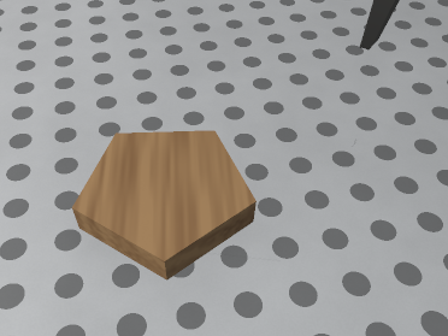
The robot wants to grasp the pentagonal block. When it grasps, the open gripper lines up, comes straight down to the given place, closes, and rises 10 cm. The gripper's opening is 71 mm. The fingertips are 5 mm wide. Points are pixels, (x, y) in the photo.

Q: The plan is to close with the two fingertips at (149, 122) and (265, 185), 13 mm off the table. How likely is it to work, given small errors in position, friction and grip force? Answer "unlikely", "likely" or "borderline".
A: unlikely
